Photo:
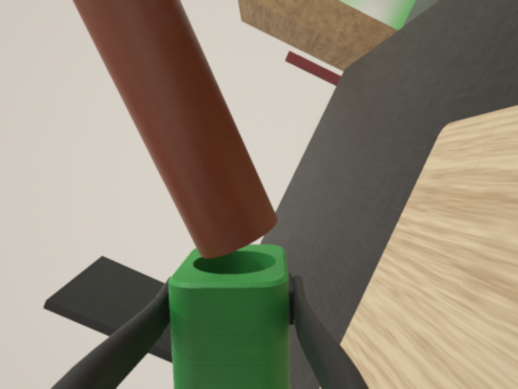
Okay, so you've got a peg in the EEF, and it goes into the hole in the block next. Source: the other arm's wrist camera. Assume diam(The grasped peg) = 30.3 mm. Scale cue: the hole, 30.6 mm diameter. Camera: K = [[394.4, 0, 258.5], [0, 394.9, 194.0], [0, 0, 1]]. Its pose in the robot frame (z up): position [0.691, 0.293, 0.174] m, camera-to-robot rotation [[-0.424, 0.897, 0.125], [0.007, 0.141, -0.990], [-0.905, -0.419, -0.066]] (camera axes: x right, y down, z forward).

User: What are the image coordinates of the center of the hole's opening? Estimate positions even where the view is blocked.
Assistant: (234, 261)
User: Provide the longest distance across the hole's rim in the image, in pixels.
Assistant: 83
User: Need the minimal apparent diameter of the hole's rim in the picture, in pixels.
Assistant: 23
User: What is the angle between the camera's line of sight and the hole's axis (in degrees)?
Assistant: 74
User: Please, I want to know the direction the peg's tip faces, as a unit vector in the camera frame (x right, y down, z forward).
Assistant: [0.40, 0.89, 0.20]
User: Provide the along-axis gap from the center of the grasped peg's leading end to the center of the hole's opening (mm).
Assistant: 10.6
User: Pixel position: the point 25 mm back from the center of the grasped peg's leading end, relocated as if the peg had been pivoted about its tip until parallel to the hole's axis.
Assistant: (236, 164)
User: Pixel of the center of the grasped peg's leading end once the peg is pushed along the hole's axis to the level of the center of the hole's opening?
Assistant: (239, 264)
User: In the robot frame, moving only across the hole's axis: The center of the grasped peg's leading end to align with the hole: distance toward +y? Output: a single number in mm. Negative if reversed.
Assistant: -4.1
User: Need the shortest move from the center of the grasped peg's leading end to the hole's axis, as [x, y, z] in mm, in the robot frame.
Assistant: [1.0, -4.1, 1.7]
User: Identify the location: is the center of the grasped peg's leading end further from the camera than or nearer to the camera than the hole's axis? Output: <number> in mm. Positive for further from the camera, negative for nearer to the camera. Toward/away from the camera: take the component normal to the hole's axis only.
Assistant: -4.3
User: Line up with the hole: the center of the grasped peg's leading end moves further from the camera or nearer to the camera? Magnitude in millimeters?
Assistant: 4.3 mm further
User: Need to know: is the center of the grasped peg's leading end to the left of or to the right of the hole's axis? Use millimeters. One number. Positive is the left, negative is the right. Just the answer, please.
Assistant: -1.7
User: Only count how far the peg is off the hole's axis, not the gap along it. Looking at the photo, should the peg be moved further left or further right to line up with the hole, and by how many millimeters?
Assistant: Further left, 1.7 mm
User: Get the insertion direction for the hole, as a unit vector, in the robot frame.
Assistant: [0.90, 0.03, -0.44]
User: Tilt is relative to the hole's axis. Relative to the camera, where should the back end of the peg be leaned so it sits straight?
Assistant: Away from the camera
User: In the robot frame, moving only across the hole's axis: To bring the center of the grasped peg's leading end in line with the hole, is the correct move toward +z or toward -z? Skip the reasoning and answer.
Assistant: +z
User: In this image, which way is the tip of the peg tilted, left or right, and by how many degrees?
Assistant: Right, 23 degrees
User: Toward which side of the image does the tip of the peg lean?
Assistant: Right
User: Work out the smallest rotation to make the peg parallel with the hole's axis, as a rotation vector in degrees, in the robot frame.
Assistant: [3, -23, 5]
